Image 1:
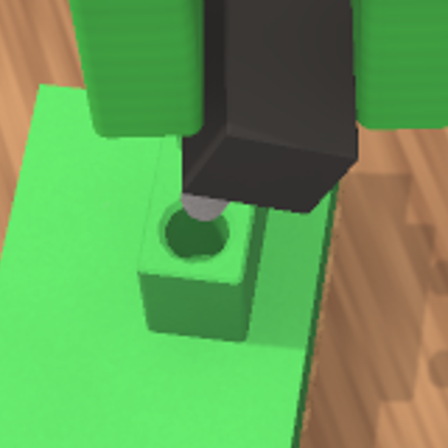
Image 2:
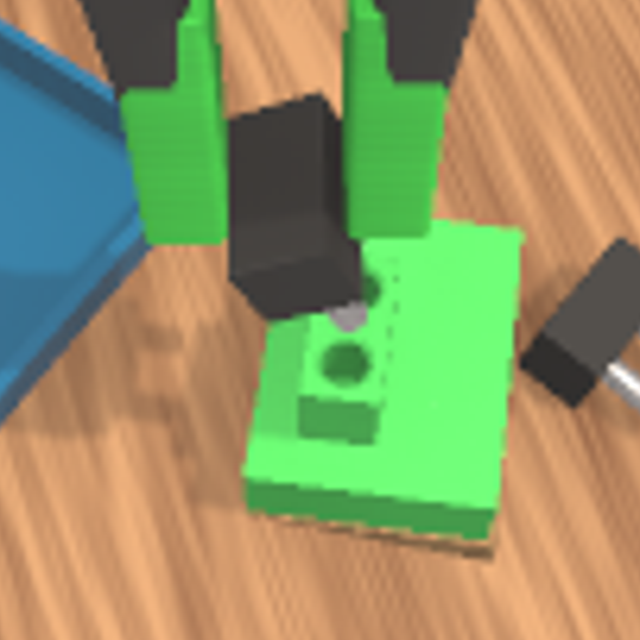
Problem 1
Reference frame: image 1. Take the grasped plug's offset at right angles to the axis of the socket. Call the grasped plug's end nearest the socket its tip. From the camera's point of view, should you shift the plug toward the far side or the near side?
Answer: The far side

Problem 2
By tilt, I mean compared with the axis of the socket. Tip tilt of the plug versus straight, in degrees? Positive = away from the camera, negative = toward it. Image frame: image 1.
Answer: +5°

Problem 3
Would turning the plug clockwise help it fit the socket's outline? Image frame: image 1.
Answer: Yes.

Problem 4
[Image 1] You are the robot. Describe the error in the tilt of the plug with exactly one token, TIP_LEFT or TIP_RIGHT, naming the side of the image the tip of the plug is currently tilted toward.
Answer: TIP_LEFT

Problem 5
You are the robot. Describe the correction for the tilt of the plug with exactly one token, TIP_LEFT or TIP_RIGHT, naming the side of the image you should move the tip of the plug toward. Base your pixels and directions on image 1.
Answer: TIP_RIGHT
